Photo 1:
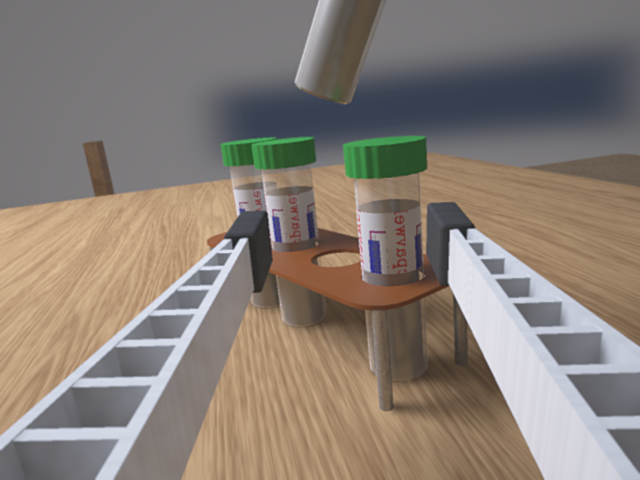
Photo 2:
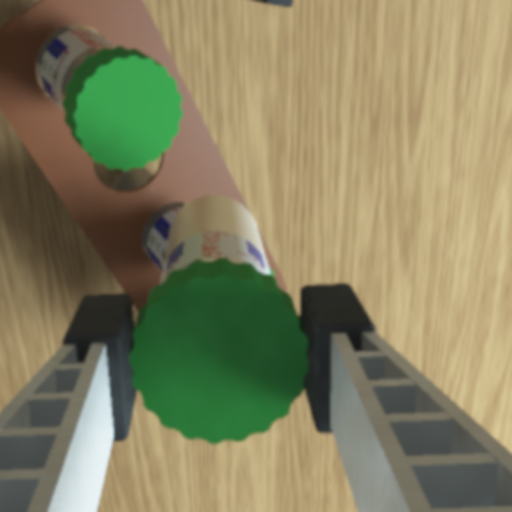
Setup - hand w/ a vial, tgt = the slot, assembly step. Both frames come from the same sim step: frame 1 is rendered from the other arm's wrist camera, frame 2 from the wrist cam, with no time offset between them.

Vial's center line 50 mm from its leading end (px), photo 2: (216, 295)
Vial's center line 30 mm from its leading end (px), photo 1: (349, 10)
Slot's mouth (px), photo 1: (338, 257)
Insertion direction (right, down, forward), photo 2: [-0.36, -0.50, 0.79]
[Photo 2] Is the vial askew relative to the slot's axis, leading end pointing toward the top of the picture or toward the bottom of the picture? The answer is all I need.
Down
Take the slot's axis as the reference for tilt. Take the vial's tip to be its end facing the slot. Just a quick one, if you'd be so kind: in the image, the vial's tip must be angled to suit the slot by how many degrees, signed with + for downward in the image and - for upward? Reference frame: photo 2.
-12°
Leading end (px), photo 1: (322, 94)
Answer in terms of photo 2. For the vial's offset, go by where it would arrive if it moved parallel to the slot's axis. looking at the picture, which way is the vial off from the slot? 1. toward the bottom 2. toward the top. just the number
2
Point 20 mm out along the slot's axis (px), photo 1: (333, 210)
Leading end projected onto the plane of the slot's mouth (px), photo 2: (129, 154)
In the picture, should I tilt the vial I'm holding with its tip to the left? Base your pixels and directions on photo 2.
Yes
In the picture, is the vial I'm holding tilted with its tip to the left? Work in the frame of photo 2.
No
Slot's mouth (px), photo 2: (128, 157)
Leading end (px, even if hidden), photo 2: (213, 239)
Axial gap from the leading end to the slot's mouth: 65.6 mm
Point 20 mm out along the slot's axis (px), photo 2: (151, 179)
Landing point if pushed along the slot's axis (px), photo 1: (338, 258)
